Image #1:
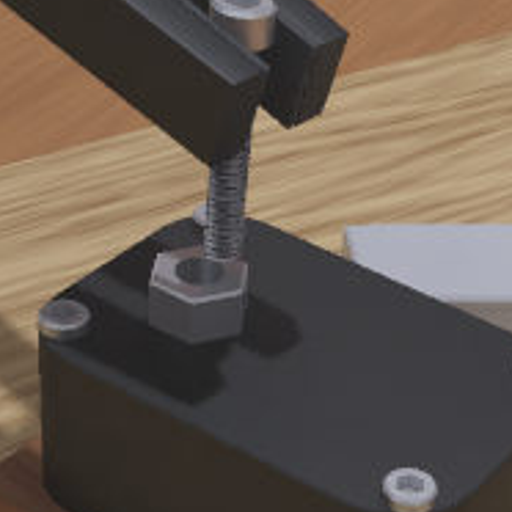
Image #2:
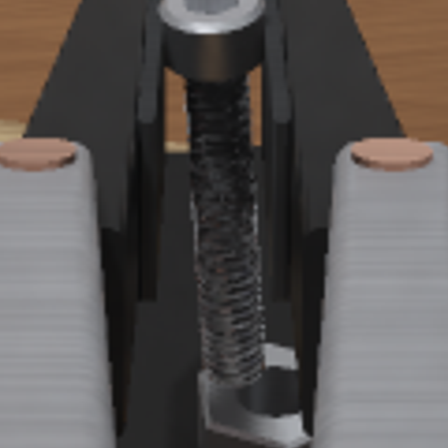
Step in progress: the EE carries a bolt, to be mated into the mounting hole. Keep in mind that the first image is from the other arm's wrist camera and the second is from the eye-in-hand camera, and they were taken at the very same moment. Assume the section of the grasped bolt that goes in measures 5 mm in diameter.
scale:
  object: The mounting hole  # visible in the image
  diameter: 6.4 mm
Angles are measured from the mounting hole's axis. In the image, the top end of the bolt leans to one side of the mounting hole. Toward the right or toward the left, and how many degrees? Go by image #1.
Toward the right, 2°

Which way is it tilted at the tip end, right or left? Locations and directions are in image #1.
left

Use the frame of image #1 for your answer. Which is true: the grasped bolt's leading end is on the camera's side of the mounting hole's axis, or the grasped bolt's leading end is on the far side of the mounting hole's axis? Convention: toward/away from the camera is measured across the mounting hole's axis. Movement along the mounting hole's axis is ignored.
far side

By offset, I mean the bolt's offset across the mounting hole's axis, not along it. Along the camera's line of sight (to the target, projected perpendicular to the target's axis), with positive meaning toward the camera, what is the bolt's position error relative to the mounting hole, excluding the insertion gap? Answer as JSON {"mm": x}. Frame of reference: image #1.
{"mm": -1.9}

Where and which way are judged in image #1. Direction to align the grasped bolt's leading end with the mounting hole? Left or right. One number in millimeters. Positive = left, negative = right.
2.7

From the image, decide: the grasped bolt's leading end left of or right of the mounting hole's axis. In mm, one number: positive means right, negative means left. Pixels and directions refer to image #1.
2.7

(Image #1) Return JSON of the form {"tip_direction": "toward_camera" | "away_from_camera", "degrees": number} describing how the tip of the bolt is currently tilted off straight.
{"tip_direction": "toward_camera", "degrees": 2}

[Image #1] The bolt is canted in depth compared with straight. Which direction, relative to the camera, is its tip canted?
Toward the camera

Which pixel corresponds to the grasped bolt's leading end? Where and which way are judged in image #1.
(221, 252)

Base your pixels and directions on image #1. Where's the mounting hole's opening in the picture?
(199, 271)

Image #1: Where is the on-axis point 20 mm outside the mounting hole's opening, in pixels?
(205, 130)

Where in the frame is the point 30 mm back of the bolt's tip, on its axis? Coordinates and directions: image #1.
(241, 29)

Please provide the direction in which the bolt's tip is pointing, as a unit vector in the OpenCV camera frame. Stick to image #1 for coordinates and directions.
[-0.12, 0.78, 0.61]

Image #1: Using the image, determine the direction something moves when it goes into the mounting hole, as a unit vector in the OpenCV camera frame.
[-0.09, 0.76, 0.65]

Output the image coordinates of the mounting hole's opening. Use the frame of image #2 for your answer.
(275, 391)

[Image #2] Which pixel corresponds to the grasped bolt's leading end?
(234, 369)

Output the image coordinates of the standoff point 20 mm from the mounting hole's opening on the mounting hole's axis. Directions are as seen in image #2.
(278, 179)

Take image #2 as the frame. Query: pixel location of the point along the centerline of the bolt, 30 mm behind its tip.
(214, 42)

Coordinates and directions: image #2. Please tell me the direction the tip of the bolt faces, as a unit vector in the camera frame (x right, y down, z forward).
[0.05, 0.89, 0.45]

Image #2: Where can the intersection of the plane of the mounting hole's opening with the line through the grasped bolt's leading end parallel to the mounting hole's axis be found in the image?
(234, 386)

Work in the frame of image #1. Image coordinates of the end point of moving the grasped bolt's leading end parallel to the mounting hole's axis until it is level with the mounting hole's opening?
(221, 264)

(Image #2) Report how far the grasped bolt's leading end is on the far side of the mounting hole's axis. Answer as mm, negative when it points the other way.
0.6
